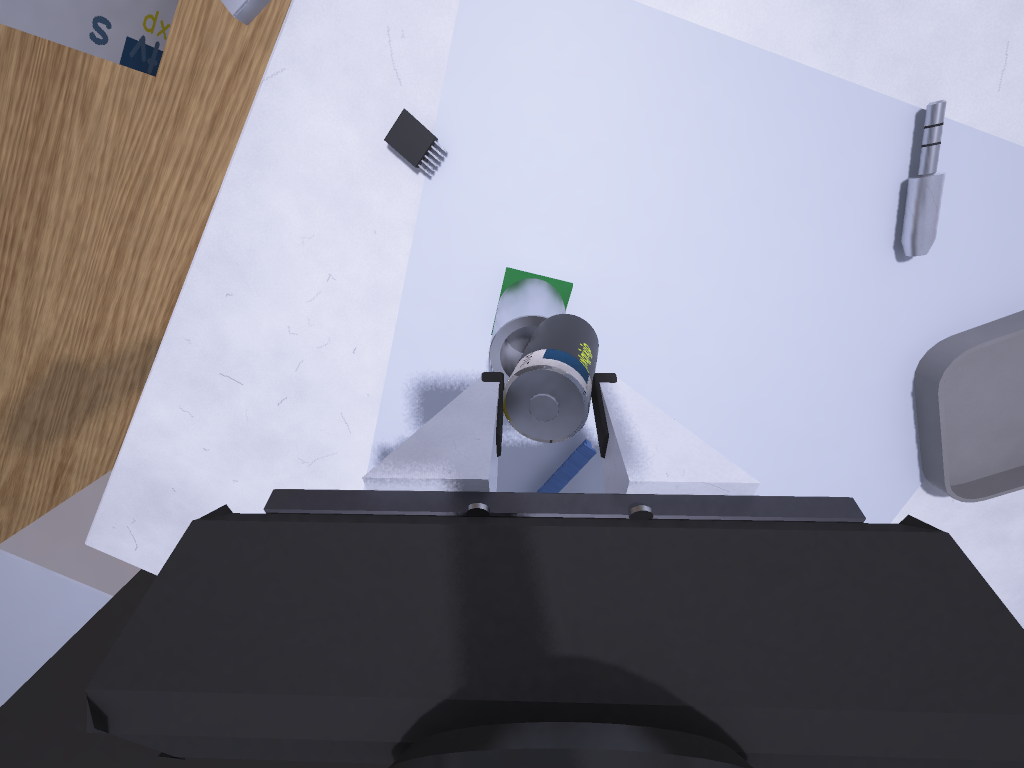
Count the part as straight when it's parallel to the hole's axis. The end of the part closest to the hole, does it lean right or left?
It leans right.
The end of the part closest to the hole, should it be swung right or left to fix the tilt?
It should be swung left.
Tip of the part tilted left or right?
Right
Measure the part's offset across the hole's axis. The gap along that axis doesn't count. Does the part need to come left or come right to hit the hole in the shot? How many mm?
Left, 13.6 mm
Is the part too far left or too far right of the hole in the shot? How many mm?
Right, 13.6 mm
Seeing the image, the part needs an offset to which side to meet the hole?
The left
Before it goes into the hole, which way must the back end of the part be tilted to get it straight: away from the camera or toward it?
The back end must be tilted 2° away from the camera.
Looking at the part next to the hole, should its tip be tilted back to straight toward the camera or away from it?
Its tip should be tilted back toward the camera.
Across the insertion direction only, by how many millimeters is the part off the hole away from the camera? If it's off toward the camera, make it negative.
-5.2 mm
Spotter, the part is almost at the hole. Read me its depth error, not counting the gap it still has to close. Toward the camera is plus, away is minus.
+5.2 mm
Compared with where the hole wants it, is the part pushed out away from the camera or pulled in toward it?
Pulled in
